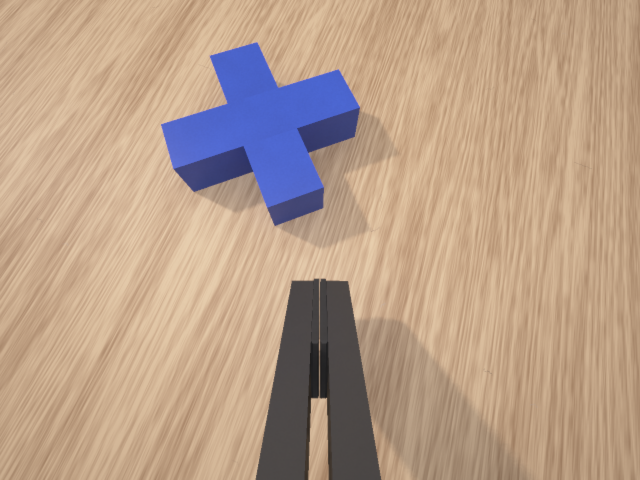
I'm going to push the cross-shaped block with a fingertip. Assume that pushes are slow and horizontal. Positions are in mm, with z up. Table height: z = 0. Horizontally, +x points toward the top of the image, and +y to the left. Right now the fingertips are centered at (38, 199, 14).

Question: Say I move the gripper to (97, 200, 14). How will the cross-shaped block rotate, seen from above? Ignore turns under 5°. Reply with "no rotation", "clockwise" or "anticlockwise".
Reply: anticlockwise

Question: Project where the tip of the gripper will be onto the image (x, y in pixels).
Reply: (316, 161)
